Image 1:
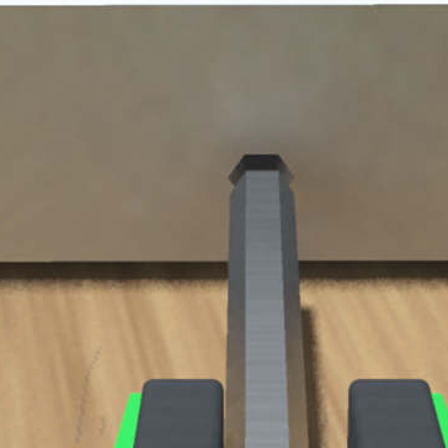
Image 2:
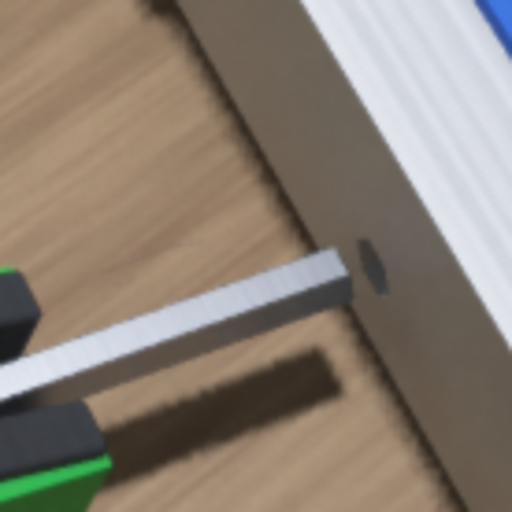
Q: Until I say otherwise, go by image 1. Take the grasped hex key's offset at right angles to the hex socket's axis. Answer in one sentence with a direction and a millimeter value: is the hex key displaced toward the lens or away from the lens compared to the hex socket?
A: It is displaced 1.3 mm toward the lens.
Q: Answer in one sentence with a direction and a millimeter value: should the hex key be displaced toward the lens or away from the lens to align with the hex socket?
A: It should be displaced 1.3 mm away from the lens.
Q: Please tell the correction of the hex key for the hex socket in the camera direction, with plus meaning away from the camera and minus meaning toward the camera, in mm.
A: +1.3 mm
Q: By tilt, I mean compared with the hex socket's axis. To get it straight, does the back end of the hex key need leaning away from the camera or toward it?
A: Away from the camera
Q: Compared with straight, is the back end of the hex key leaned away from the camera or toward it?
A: Toward the camera
